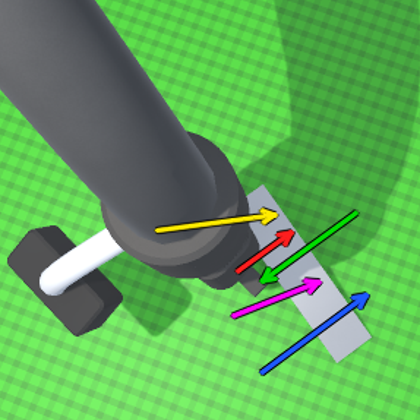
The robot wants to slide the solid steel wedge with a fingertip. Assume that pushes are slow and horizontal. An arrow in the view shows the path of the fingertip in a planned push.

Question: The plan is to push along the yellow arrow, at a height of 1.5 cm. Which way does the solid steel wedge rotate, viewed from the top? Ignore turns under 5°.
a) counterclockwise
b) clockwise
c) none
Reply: b
